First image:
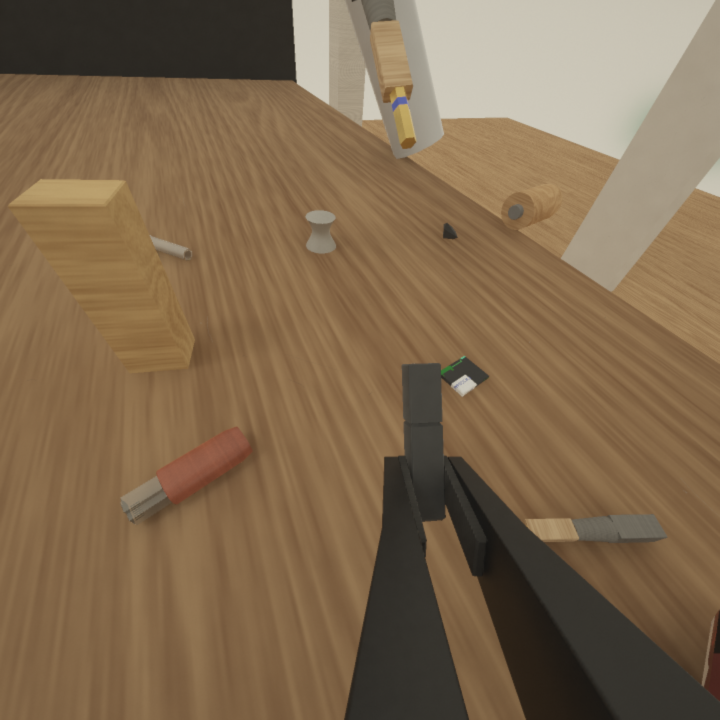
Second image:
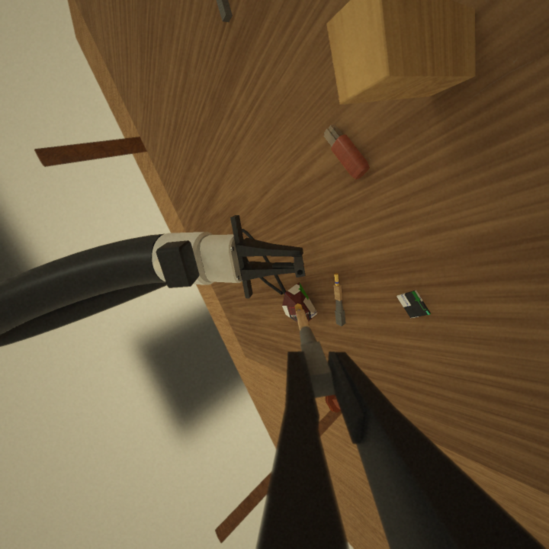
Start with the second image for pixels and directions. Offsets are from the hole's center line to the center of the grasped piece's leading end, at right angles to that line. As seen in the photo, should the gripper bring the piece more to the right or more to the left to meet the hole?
It should bring it more to the right.
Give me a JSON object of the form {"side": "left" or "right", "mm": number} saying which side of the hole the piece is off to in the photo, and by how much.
{"side": "left", "mm": 3.8}
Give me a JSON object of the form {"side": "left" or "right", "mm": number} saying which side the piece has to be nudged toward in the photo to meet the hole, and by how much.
{"side": "right", "mm": 3.8}
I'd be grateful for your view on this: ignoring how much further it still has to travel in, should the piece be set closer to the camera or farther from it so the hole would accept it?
farther
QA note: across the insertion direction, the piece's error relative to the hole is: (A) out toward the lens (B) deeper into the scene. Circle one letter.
A
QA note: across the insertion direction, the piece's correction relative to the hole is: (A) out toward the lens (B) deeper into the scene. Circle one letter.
B
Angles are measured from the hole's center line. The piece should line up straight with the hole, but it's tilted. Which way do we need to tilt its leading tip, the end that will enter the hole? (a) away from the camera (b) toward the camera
b
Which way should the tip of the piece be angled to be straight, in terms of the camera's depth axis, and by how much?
Toward the camera, 9°
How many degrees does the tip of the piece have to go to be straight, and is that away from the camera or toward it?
9°, toward the camera
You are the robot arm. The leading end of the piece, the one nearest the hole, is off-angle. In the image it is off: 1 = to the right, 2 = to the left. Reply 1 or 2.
2
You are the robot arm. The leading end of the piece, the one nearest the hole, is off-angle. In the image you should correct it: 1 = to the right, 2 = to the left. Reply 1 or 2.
1
